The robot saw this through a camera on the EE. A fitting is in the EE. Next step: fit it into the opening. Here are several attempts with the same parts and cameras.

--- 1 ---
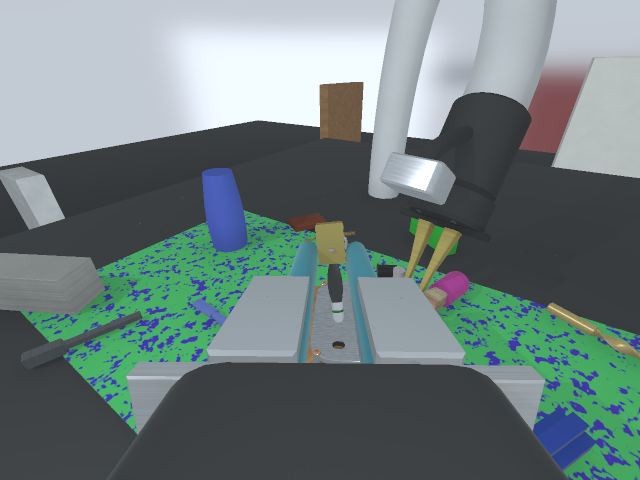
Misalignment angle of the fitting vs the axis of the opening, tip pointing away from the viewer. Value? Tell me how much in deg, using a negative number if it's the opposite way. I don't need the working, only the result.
-19
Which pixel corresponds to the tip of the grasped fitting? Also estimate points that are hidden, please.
x=338, y=321
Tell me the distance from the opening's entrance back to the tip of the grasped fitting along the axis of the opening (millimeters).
23.5

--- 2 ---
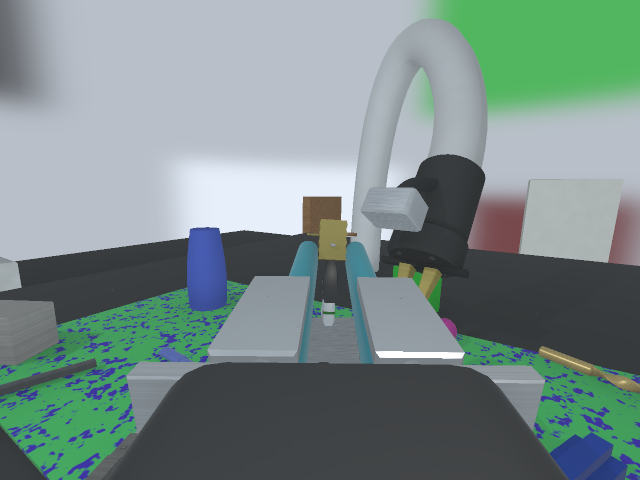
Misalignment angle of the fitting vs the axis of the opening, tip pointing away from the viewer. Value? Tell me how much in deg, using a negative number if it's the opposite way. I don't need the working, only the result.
-16
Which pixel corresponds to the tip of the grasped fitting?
x=328, y=325
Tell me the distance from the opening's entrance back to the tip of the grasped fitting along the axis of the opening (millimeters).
25.8

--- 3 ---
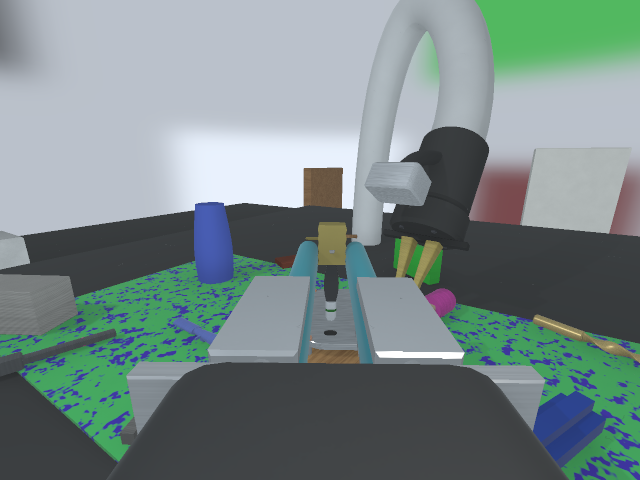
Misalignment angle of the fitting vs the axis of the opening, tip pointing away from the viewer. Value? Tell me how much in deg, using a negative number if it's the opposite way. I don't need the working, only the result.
0
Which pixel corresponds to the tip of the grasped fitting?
x=330, y=319
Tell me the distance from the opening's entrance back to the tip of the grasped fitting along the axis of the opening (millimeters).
9.7

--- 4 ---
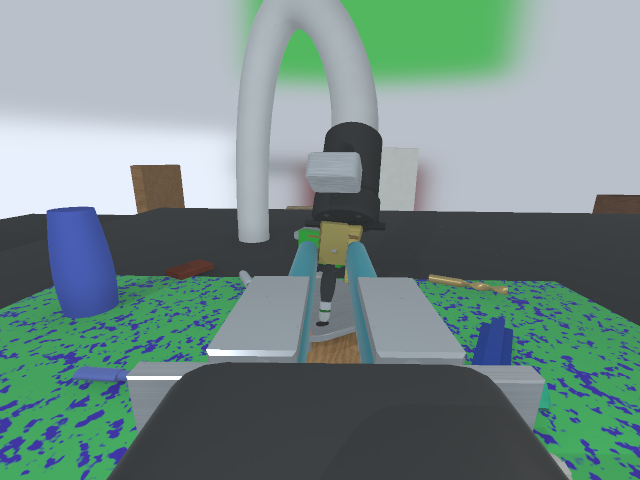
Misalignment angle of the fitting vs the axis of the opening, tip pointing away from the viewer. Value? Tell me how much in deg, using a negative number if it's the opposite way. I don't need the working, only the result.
-3
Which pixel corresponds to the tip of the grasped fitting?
x=323, y=320
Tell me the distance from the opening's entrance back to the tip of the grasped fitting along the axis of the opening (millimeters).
2.8
